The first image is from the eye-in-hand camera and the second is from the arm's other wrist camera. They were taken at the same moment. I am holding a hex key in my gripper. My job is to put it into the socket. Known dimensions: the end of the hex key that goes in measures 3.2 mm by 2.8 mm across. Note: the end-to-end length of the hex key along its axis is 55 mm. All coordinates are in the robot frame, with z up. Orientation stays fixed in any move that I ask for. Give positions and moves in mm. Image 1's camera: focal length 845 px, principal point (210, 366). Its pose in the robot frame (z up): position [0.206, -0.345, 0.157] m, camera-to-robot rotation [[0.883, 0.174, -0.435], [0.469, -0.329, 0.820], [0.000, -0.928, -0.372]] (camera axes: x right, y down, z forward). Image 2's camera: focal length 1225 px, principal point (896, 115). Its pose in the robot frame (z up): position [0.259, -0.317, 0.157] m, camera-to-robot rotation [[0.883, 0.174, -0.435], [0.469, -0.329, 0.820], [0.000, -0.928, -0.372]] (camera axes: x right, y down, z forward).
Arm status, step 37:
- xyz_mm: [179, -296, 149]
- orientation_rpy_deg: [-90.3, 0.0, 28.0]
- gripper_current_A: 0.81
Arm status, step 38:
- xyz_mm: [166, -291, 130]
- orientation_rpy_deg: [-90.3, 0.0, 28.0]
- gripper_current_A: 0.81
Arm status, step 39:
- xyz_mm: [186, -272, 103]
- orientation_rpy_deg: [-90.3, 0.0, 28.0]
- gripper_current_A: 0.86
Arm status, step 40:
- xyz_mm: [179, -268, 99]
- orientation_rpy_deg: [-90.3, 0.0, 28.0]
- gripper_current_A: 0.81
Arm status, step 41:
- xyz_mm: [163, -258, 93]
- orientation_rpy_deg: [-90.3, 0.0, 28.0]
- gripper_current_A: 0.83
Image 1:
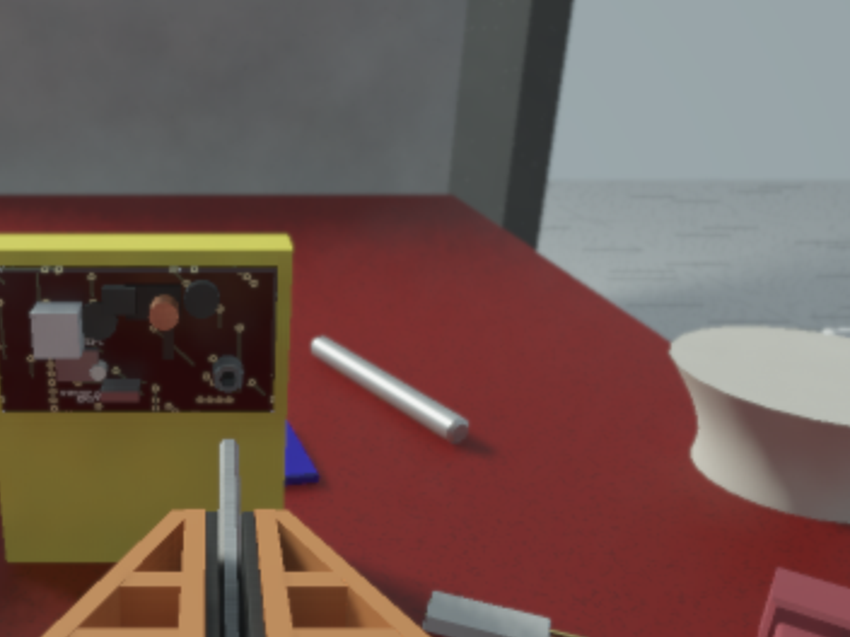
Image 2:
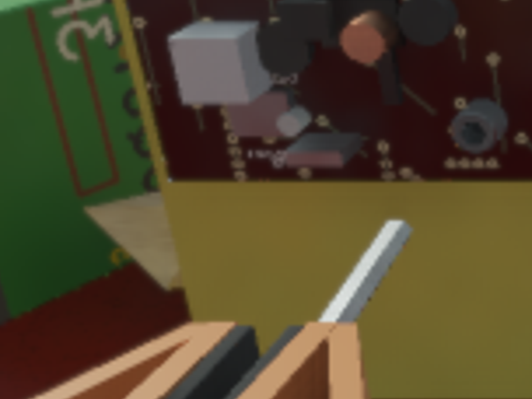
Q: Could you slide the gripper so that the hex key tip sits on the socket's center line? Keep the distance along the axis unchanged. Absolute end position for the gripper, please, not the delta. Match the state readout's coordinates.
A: [163, -258, 94]

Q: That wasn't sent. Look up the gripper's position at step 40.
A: [179, -268, 99]

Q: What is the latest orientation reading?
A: [-90.3, 0.0, 28.0]

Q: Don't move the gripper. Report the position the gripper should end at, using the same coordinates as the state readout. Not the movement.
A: [163, -258, 93]
